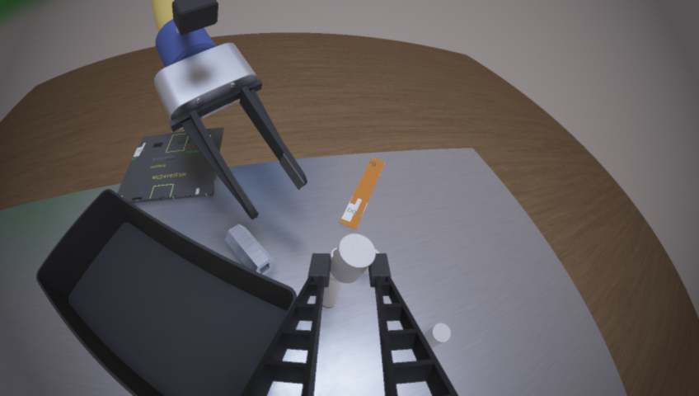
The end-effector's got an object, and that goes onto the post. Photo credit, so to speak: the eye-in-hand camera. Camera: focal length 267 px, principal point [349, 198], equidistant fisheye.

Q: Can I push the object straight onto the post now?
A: No. Swing the object's upper end 7.3° left, pivoting on its leading end. Move the object 5.0 mm left and 19.5 mm away from the camera. Then guide it straight on.
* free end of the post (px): [339, 254]
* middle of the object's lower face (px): [345, 268]
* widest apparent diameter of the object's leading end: 33 px
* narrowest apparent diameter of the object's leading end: 29 px
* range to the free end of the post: 16.1 cm
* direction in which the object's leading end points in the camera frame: [-0.28, 0.61, 0.74]
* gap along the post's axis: 20.8 mm
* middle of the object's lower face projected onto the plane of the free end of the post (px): [340, 285]
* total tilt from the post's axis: 7.5°
